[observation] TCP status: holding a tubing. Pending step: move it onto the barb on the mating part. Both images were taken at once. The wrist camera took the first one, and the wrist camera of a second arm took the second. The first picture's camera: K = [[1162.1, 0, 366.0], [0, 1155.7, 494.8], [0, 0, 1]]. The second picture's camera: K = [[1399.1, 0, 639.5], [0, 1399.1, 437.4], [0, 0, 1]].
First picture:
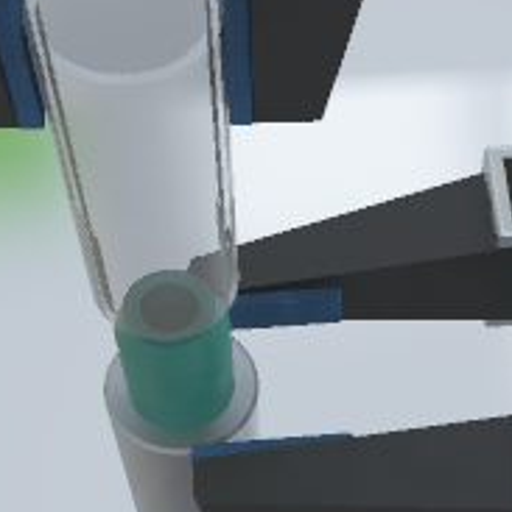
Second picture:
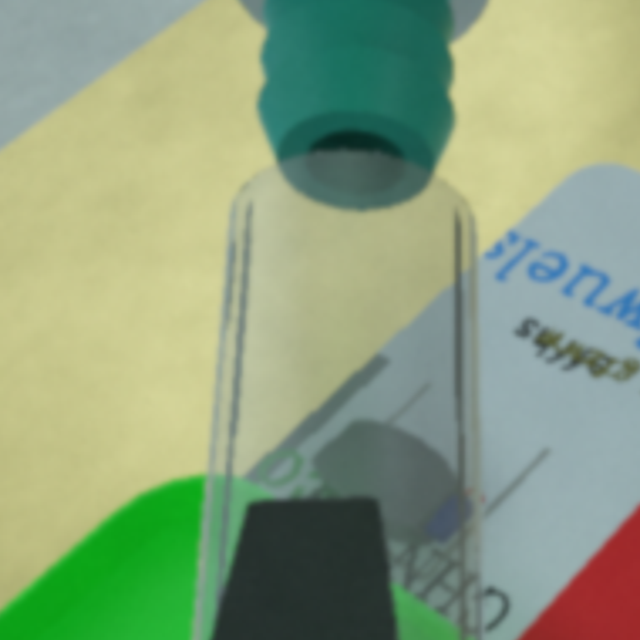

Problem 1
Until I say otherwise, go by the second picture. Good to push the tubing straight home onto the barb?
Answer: Yes. It's lined up and straight, so guide it straight on.
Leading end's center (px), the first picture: (165, 280)
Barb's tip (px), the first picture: (169, 307)
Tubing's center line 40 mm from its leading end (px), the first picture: (128, 40)
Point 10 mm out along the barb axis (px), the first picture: (162, 263)
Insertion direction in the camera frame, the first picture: [-0.07, 0.41, 0.91]
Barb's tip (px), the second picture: (356, 163)
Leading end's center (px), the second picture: (355, 227)
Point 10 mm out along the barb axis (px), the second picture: (354, 266)
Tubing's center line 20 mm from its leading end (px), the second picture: (347, 456)
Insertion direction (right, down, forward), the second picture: [-0.08, -0.88, 0.47]
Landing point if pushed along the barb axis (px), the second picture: (356, 162)
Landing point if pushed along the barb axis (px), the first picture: (169, 308)

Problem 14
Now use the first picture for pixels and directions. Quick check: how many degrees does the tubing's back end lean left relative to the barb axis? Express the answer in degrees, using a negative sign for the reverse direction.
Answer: 0
